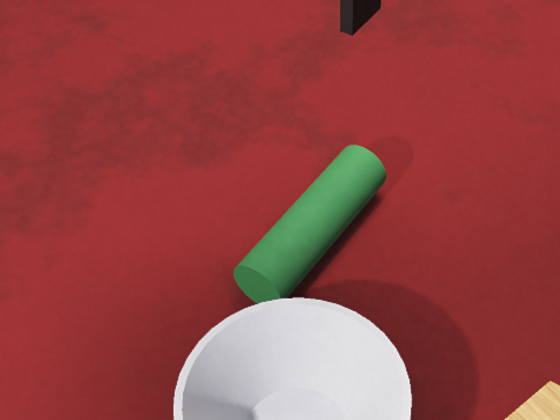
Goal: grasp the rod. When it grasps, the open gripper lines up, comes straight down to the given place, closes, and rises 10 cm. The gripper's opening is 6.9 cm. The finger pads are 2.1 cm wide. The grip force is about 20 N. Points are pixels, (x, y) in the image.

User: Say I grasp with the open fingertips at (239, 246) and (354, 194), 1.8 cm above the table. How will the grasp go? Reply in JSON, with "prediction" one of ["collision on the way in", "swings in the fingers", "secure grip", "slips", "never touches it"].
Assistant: {"prediction": "collision on the way in"}
